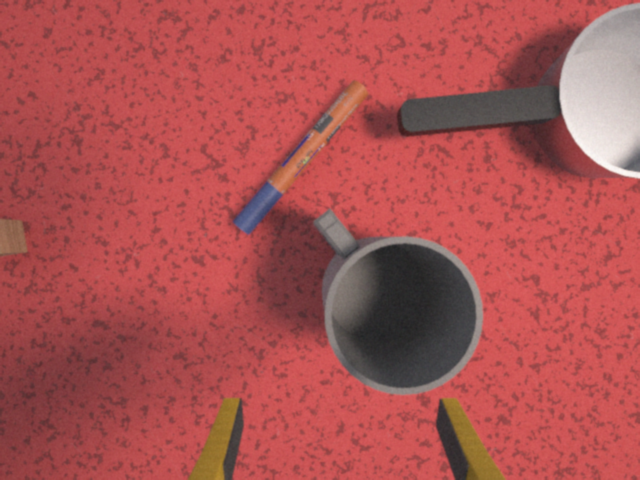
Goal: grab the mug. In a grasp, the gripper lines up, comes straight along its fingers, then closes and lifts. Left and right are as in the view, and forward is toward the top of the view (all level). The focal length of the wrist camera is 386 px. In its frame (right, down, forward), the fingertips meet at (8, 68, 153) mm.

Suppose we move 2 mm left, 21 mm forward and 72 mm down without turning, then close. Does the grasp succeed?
Yes

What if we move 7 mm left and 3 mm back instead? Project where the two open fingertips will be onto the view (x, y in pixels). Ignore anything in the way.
(226, 418) and (420, 418)

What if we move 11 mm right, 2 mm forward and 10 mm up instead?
(267, 419) and (474, 419)

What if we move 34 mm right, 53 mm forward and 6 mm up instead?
(329, 279) and (530, 280)

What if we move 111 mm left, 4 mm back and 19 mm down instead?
(0, 402) and (175, 402)
